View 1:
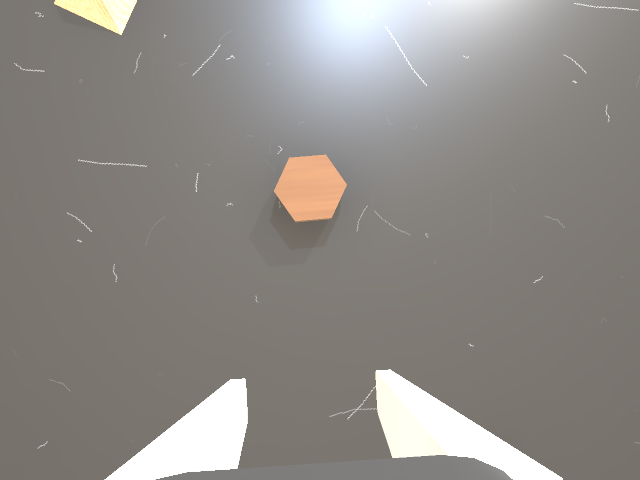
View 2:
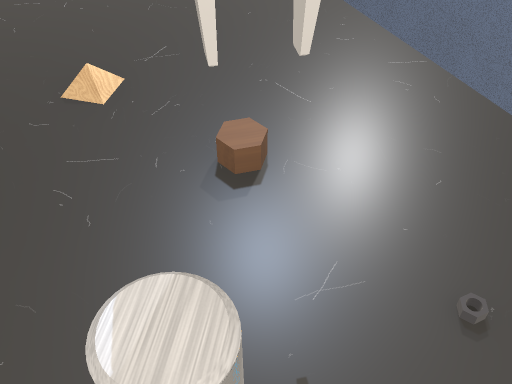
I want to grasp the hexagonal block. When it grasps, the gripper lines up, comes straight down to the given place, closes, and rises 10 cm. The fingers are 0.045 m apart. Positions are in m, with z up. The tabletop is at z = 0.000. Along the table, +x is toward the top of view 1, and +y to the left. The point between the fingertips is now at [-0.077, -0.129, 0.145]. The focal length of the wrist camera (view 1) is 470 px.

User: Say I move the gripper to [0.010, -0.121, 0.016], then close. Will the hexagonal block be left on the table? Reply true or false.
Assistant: true

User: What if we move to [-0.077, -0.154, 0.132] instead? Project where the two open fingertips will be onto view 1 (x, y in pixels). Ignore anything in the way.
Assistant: [317, 385] and [435, 378]

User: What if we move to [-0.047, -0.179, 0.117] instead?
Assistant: [378, 298] and [487, 292]

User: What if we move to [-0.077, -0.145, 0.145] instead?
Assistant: [292, 398] and [420, 390]

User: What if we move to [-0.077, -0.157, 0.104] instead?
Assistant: [323, 365] and [426, 359]

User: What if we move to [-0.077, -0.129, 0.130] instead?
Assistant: [251, 385] and [370, 377]

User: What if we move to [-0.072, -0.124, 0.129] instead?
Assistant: [238, 371] and [356, 364]

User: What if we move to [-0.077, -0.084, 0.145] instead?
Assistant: [115, 400] and [247, 392]
